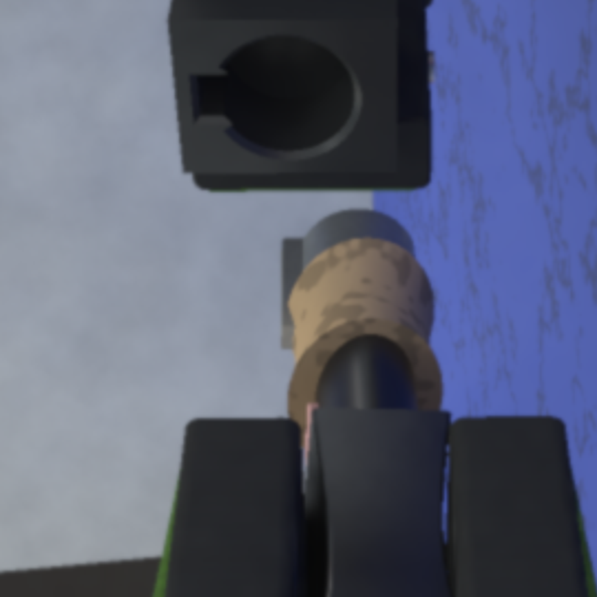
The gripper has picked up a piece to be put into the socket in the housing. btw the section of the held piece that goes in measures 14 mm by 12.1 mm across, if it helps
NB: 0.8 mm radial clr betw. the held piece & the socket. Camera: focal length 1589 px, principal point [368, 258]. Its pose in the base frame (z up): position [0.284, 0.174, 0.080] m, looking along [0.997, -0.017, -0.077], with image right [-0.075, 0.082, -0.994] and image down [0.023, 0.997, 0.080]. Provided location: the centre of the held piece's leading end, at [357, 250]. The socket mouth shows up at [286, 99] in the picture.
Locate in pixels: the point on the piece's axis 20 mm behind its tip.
[364, 389]
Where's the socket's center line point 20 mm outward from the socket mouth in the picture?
[277, 223]
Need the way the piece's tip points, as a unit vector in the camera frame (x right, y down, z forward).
[-0.04, -0.67, 0.74]
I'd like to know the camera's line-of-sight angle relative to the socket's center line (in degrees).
34°
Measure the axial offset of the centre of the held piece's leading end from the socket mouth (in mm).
3.2 mm
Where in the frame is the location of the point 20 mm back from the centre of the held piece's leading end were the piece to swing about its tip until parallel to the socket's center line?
[356, 382]
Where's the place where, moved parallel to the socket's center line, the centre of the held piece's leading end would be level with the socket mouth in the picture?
[357, 231]
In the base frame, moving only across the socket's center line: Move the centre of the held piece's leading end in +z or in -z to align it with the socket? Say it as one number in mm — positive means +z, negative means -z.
+6.8
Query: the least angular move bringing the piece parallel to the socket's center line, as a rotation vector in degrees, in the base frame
[2, 2, 3]
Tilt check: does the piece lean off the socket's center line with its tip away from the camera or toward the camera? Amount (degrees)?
Toward, 3°
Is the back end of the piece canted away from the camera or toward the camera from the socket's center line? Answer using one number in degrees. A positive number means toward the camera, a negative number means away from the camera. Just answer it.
-3
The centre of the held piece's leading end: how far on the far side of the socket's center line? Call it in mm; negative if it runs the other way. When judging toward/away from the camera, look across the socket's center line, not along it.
+16.5
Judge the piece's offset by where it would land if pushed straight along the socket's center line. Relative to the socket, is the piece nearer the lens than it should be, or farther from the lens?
Farther
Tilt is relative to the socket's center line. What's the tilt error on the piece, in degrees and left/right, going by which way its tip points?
2° left
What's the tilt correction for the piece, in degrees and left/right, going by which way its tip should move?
2° right
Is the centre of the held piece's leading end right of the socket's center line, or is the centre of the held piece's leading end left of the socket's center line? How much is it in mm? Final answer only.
Right, 7.8 mm
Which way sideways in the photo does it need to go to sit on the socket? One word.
left
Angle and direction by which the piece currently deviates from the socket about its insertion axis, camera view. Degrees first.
5° clockwise
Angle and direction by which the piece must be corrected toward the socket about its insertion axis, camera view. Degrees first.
5° counterclockwise
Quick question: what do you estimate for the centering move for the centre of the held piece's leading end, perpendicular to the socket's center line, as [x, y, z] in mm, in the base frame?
[-10.5, -13.4, 6.8]
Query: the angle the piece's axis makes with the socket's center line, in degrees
4°
